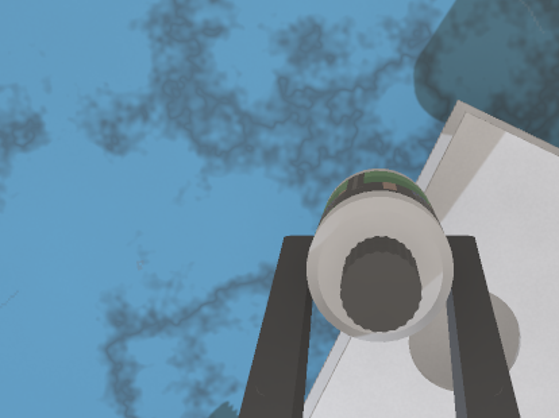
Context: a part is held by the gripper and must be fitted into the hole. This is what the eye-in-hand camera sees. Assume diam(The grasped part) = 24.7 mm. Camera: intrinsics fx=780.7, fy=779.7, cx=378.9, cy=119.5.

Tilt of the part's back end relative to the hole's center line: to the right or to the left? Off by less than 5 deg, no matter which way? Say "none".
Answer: none

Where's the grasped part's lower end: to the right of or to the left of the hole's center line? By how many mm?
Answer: Left, 15.9 mm

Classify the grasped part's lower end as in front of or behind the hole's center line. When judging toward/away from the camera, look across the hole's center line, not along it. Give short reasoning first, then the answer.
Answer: Leading end at [378, 221], hole at [464, 340]
Gap along the axis ≈ 2.5 mm
Pushed straight in, it lands at [378, 218]
Its miss has a component of 132.6 px toward the viewer
Scale that way ≈ 4.08 px/mm
Offset = 132.6 / 4.08 = 32.5 mm
Answer: In front

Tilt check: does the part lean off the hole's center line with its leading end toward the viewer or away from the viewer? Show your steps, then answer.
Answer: If it were straight, the part would be seen about 17° from end-on
It's seen about 10° from end-on
Its back end leans 17 - 10 = 7° toward the viewer, so its leading end points away from the viewer
Answer: Away
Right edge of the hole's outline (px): [520, 332]
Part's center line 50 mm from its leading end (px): [380, 276]
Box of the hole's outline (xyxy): [408, 287, 520, 392]
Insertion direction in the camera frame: [0.00, -0.17, 0.98]
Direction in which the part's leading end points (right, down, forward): [-0.01, -0.05, 1.00]
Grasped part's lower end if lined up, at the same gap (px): [465, 345]
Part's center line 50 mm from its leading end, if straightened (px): [377, 315]
